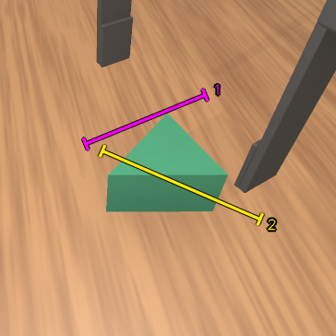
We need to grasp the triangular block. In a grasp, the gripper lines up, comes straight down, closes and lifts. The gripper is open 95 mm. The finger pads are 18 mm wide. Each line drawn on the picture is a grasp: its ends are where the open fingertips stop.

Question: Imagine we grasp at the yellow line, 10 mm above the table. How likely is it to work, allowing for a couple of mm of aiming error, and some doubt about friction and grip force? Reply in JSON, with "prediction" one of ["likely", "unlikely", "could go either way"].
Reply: {"prediction": "likely"}
